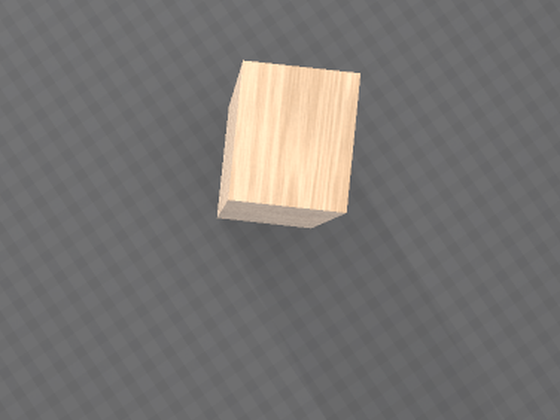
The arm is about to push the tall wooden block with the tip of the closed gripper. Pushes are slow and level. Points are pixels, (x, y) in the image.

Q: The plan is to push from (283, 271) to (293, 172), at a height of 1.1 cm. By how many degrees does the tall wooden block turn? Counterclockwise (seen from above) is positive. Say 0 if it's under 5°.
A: 50
